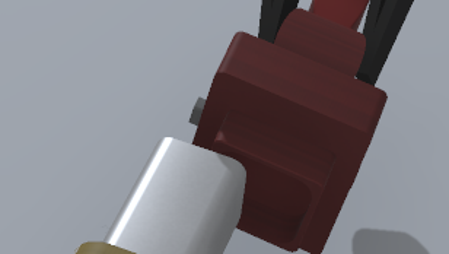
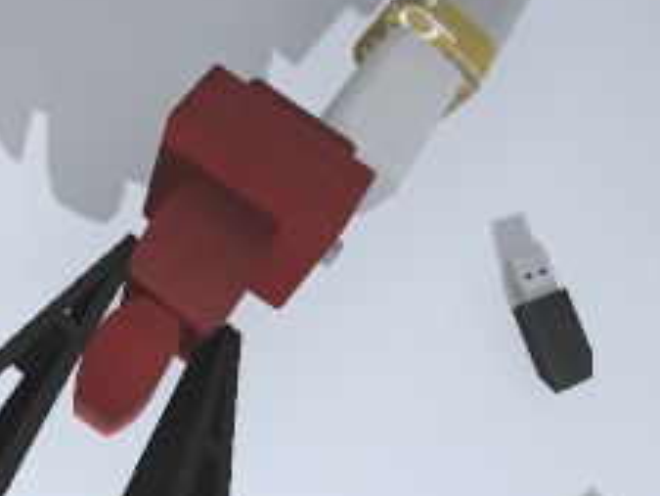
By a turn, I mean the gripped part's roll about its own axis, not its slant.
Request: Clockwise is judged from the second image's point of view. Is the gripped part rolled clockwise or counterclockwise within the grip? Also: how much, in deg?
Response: Counterclockwise, 18 deg
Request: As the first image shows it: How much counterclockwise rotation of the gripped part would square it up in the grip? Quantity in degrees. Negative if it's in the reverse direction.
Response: 18
